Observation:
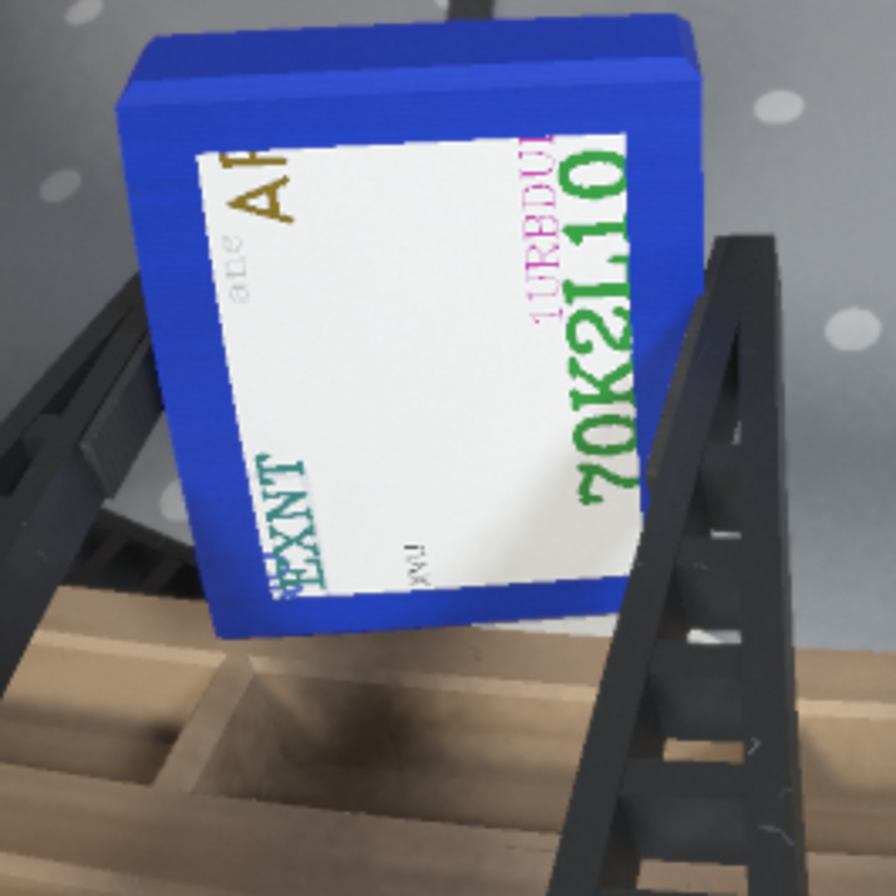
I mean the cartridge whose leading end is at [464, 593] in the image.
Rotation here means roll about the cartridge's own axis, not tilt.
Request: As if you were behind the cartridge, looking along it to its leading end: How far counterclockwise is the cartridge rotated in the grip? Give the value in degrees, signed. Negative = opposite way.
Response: +17
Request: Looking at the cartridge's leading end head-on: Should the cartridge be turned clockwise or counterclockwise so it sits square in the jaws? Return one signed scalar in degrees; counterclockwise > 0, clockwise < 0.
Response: +17
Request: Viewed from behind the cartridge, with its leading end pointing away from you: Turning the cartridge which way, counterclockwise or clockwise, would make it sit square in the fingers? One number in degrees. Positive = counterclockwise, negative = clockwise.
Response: -17
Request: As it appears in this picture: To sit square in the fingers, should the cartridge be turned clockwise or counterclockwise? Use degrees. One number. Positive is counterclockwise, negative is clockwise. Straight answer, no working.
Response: -17
